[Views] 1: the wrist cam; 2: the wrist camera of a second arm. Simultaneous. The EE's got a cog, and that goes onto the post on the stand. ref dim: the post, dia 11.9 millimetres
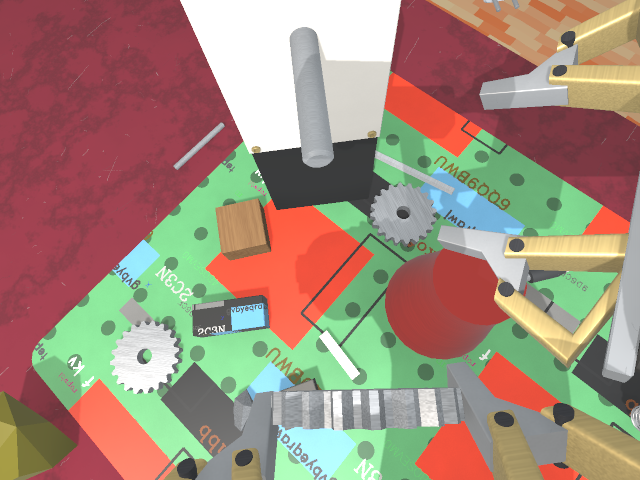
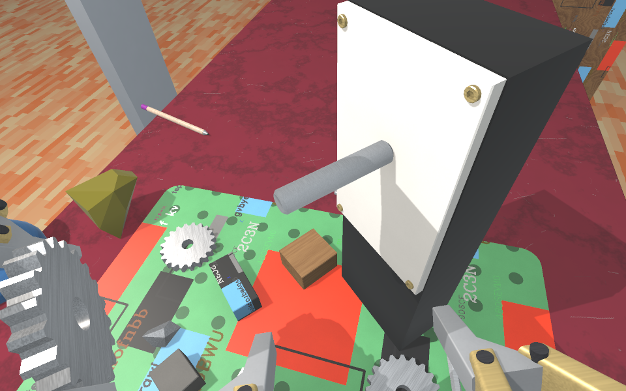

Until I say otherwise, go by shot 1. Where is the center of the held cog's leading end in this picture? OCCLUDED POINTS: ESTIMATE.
[363, 389]

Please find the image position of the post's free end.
[318, 161]

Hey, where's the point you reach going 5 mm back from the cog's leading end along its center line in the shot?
[364, 407]

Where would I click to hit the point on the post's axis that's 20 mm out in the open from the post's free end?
[324, 210]

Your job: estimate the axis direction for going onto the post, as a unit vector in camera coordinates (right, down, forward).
[-0.11, -0.95, 0.31]

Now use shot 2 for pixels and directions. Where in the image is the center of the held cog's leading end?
[81, 313]

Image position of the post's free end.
[278, 203]

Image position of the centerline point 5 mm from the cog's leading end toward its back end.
[65, 319]

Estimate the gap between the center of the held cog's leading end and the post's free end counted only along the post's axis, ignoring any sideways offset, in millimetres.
81

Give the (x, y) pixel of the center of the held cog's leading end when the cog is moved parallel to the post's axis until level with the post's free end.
[284, 212]

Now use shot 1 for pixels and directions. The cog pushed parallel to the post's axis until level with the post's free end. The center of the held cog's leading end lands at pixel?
[332, 160]

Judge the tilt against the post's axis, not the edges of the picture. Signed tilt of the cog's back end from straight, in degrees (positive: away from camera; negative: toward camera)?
-3°

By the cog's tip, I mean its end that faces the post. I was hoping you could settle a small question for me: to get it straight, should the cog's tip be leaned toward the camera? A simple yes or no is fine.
Yes
